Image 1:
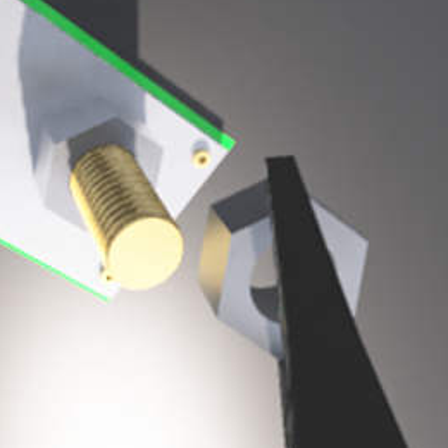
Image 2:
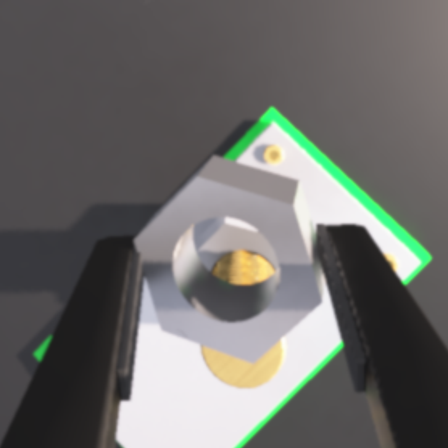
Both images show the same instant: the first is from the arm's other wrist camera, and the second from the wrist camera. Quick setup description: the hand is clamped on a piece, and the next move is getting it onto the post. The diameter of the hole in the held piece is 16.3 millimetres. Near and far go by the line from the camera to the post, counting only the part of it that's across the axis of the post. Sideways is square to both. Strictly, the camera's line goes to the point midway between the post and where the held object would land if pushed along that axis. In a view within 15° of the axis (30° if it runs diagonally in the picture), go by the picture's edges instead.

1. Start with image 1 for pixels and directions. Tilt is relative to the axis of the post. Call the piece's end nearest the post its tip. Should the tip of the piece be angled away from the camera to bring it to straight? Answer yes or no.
no
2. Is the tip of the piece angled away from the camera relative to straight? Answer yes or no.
yes
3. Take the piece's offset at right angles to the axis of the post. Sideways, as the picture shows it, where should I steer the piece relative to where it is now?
Further left
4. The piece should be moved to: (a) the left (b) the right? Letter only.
a
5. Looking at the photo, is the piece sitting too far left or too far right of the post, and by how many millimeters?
Too far right, 19.5 mm
